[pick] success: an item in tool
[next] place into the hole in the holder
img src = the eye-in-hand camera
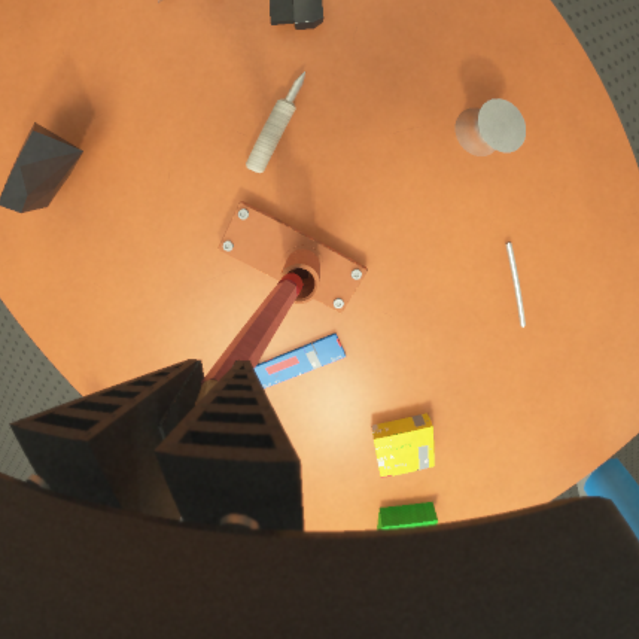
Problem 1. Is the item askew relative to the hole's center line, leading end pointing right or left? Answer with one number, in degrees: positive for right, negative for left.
8
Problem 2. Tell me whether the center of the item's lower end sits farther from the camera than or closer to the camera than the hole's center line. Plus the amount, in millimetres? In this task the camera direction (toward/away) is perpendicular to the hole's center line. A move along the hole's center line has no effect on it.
2 mm closer
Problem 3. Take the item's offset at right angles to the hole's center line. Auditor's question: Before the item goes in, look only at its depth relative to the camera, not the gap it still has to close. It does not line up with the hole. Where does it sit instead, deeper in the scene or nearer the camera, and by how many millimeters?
Nearer the camera, 2 mm
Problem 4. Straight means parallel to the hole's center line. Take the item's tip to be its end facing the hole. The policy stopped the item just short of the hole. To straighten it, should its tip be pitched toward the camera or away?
Its tip should be pitched away from the camera.
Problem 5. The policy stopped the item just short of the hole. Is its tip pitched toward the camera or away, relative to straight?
Its tip is pitched toward the camera.
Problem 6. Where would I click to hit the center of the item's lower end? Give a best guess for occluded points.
(292, 283)
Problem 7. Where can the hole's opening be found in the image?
(299, 284)
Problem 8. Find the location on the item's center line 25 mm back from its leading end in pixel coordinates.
(277, 303)
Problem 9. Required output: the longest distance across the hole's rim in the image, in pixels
32
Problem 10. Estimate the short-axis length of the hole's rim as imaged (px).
30
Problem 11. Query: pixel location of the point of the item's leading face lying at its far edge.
(290, 291)
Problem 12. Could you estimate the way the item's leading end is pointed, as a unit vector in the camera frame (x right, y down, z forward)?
[0.17, -0.47, 0.87]
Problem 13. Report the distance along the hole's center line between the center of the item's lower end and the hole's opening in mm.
Can't tell exactly at this size: roughly 0 to 9 mm. A closer look would settle it.
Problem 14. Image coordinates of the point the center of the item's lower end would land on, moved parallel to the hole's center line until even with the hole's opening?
(293, 279)
